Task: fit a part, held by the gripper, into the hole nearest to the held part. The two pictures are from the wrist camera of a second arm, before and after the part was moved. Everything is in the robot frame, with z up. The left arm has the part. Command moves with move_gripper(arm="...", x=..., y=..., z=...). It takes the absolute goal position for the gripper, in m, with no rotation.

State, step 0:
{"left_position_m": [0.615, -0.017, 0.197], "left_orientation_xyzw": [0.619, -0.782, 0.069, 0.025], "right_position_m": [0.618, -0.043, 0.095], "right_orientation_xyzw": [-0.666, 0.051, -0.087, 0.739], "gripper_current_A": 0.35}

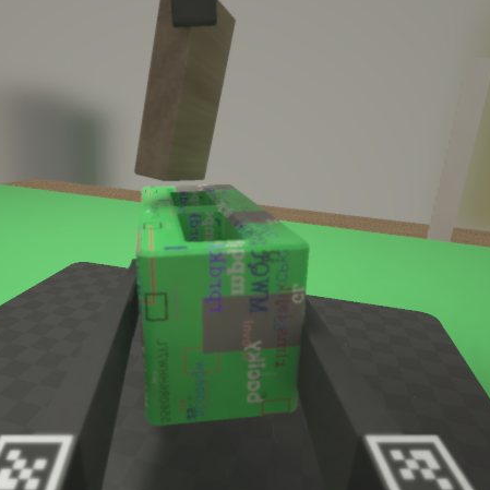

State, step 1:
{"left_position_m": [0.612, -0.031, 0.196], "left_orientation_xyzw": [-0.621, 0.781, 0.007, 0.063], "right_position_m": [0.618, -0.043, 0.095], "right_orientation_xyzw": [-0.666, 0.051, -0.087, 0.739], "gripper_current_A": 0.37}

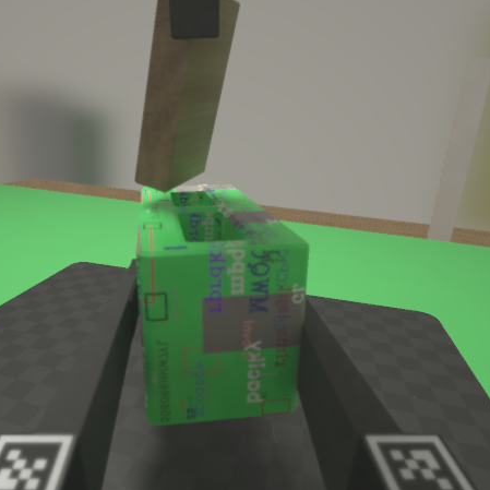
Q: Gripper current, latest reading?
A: 0.37 A
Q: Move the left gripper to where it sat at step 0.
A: move_gripper(arm="left", x=0.615, y=-0.017, z=0.197)
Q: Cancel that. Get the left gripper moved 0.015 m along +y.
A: move_gripper(arm="left", x=0.612, y=-0.016, z=0.196)
